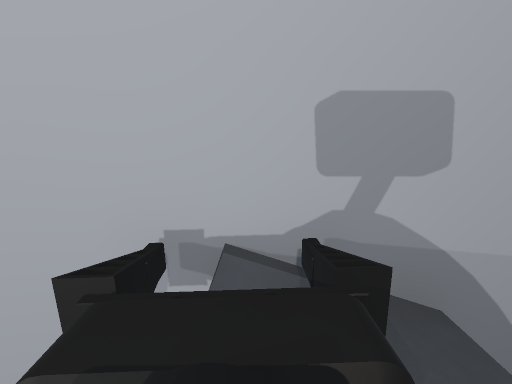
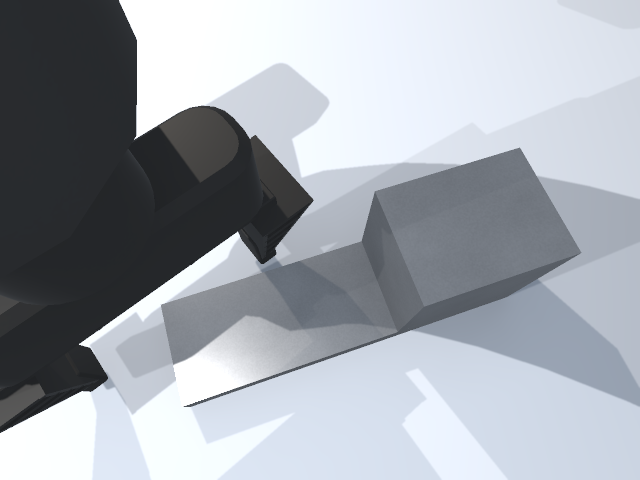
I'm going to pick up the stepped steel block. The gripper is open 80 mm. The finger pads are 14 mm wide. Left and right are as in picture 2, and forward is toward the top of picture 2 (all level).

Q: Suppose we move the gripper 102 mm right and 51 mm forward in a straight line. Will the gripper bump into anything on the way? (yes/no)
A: yes
